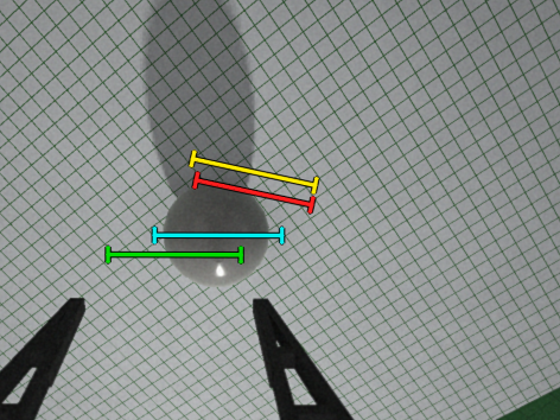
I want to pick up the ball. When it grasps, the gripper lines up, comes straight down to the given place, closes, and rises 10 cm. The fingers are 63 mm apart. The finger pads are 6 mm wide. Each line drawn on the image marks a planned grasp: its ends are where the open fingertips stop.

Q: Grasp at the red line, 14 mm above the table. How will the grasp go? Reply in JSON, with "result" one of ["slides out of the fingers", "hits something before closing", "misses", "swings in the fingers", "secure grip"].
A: {"result": "hits something before closing"}
